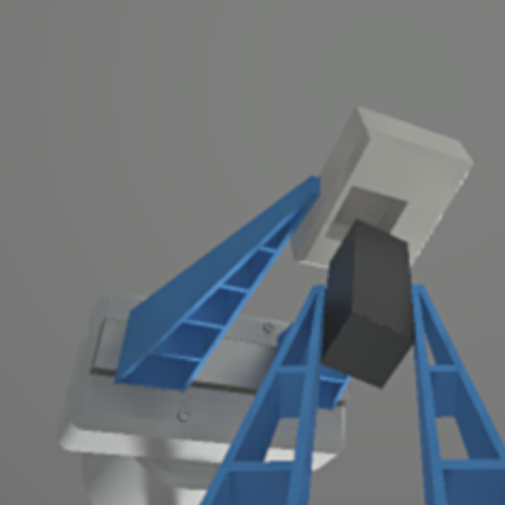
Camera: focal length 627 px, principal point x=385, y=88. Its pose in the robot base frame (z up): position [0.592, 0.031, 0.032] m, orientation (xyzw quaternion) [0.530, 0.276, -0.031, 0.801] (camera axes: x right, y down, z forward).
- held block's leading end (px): x=368, y=252
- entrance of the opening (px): x=366, y=219
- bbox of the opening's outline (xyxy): [323, 185, 408, 251]
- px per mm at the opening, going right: 3.3
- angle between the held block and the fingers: 0 degrees
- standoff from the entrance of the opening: 18.3 mm
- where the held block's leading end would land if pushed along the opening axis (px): x=354, y=212
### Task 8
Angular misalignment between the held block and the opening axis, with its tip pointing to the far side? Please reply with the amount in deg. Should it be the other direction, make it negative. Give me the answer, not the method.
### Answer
10
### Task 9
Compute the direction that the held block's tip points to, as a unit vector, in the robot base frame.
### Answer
[0.25, -0.97, -0.01]
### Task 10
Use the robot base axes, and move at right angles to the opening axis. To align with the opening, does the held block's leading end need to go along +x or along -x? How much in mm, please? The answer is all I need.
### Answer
4.8 mm +x
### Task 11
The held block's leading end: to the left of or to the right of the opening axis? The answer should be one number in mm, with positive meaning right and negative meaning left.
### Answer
-2.6
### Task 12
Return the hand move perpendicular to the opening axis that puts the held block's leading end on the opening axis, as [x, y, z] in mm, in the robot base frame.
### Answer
[4.8, 0.0, 1.2]
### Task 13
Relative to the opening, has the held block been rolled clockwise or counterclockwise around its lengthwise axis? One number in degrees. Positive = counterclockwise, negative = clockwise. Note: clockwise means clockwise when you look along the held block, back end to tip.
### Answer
-2
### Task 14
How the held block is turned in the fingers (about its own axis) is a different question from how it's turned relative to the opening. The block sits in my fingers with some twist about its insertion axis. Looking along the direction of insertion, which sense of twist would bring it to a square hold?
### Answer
Counterclockwise
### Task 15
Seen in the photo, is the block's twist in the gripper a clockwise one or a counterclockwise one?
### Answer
It's a clockwise twist.
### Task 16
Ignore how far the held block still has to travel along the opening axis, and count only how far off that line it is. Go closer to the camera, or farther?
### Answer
Farther.
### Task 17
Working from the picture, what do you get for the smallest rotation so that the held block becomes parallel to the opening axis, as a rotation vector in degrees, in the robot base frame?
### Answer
[-1, 0, -14]
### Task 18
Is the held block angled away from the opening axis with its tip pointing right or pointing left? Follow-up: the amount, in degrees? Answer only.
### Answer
11 degrees right
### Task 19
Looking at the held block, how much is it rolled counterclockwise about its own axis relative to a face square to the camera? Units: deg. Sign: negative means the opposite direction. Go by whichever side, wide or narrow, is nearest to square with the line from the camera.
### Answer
-28
